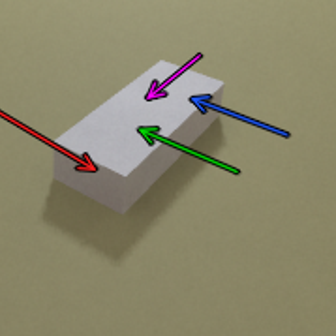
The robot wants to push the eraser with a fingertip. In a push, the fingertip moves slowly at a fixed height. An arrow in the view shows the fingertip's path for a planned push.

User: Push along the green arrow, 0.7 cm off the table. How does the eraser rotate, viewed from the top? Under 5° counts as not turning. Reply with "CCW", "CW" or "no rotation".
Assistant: CW
